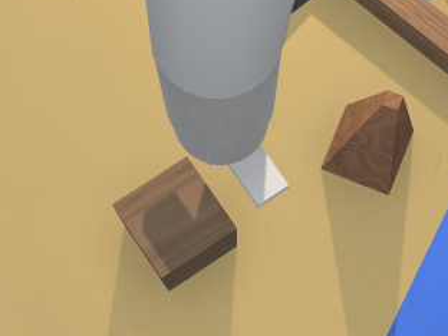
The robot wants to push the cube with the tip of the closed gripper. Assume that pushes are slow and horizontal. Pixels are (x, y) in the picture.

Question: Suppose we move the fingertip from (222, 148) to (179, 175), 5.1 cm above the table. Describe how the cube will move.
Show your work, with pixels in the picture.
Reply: In the picture, it goes mostly left.
The center of mass is at (177, 226). Projected to the push's height, it's at (174, 218).
The push's line passes above the center of mass.
Pushing left, above the center of mass, turns it counterclockwise.
Answer: It slides, and turns counterclockwise by about 10° (seen from above).
